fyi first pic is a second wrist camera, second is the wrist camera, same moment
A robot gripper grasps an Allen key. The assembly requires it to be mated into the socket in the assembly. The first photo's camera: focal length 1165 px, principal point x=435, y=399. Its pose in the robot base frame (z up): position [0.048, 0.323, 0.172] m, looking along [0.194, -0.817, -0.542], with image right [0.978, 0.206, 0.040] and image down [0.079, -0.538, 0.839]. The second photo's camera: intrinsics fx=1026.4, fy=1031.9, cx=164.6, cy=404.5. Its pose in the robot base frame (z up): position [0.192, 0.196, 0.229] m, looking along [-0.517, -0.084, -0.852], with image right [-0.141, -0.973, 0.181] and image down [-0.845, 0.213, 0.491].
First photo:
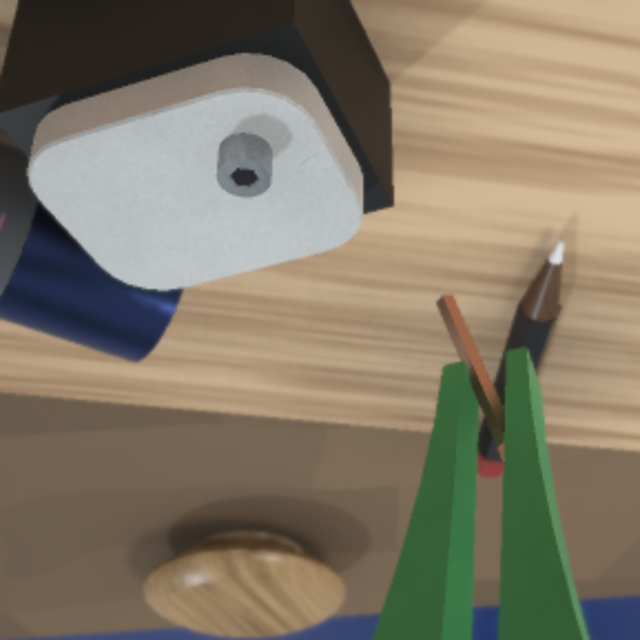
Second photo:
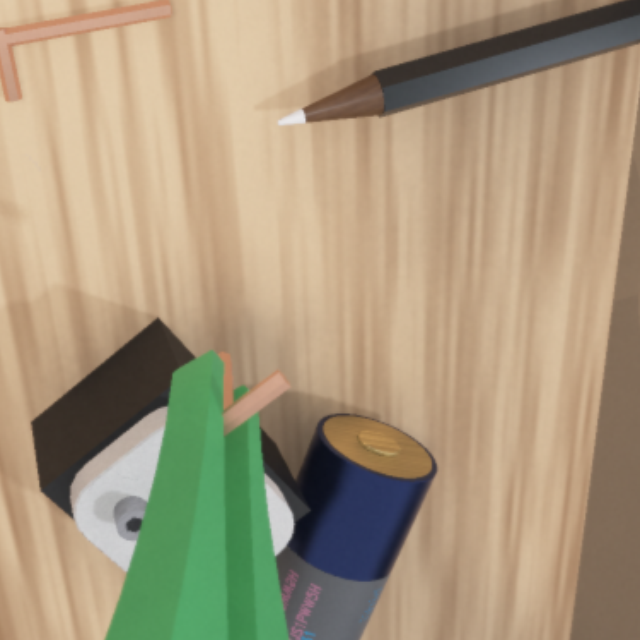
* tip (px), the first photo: x=445, y=300
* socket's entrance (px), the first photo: x=244, y=178
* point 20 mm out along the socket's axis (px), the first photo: x=237, y=280
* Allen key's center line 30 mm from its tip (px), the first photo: x=499, y=424
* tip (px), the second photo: x=223, y=359
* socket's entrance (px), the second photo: x=135, y=525
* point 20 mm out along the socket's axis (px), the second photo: x=150, y=583
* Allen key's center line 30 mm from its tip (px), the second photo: x=224, y=409
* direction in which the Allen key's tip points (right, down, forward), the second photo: [0.04, -0.33, 0.94]
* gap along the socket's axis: 1 mm
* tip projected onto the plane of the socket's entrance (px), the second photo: x=222, y=358
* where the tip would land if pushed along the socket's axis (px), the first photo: x=445, y=298

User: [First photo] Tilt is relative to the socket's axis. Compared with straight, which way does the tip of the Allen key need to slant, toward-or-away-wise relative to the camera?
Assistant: Toward the camera

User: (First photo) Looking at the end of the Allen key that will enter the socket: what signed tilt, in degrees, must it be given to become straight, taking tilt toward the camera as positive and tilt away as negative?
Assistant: 9°

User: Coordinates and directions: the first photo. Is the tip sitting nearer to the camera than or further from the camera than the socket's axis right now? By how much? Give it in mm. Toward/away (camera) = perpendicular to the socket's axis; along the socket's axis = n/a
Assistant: further, 30 mm

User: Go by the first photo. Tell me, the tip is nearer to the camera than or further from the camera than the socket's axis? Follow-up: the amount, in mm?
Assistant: further, 30 mm

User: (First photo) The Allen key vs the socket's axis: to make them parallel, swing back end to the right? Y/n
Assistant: no

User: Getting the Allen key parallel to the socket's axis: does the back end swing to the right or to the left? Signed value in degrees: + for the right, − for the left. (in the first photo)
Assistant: -14
